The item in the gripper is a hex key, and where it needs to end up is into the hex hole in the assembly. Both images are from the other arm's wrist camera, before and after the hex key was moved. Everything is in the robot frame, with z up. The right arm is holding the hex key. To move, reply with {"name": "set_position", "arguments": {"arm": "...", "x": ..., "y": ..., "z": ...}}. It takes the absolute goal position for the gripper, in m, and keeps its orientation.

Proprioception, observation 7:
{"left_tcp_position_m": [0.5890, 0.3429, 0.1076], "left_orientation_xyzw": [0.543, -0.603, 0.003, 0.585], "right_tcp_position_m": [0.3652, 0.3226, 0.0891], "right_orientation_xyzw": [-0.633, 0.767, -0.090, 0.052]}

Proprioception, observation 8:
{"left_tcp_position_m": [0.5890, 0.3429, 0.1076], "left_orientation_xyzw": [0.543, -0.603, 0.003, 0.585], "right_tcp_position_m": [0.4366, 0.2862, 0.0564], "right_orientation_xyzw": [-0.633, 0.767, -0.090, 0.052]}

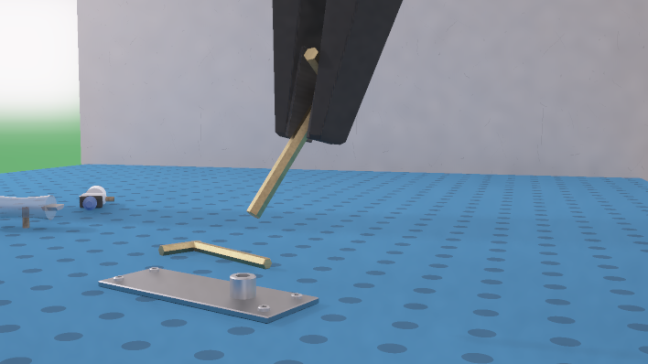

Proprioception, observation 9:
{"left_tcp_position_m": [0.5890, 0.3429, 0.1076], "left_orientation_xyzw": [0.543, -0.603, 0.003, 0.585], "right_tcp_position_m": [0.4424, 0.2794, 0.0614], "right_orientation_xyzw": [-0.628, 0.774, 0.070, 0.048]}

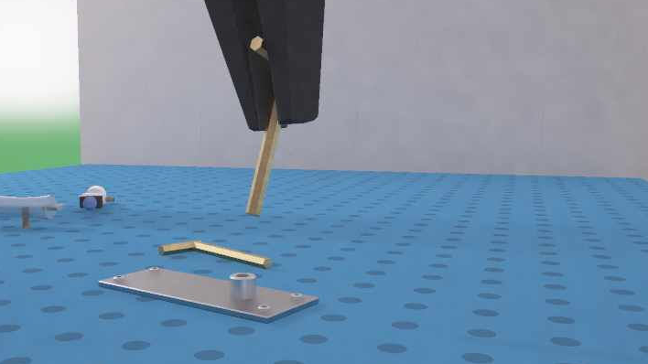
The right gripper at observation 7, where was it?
[0.3652, 0.3226, 0.0891]

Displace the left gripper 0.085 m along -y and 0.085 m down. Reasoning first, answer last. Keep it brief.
Now at [0.5890, 0.3429, 0.1076]
Move by [0.0000, -0.0850, -0.0850]
x: 0.5890 + 0.0000 = 0.5890
y: 0.3429 - 0.0850 = 0.2579
z: 0.1076 - 0.0850 = 0.0226
Final answer: {"name": "set_position", "arguments": {"arm": "left", "x": 0.5890, "y": 0.2579, "z": 0.0226}}
